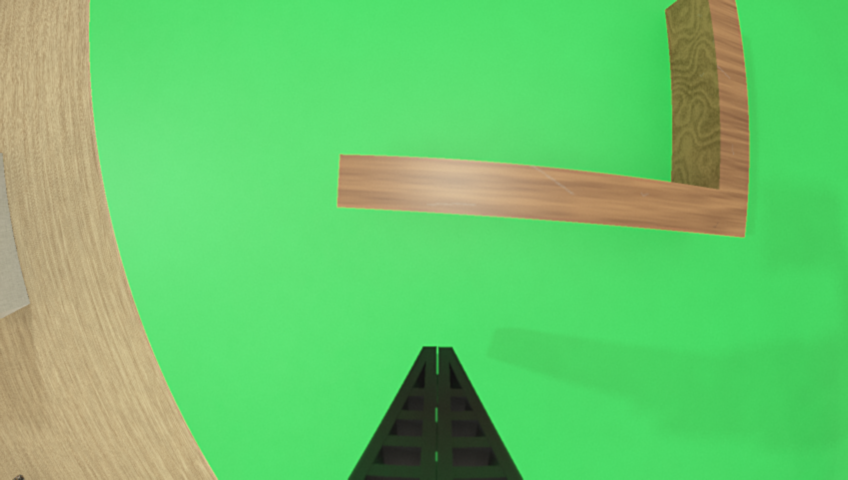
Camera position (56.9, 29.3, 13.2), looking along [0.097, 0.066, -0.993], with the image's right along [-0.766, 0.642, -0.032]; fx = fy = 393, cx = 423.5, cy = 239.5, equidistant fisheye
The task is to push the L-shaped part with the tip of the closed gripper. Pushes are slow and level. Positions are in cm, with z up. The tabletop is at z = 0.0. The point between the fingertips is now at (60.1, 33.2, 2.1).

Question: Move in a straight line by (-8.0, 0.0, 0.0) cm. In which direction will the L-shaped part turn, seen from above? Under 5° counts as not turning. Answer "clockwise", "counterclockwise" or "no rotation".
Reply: no rotation

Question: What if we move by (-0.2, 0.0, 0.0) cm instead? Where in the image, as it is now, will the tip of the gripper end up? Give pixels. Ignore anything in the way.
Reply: (443, 356)

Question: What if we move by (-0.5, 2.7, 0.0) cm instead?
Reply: (502, 408)
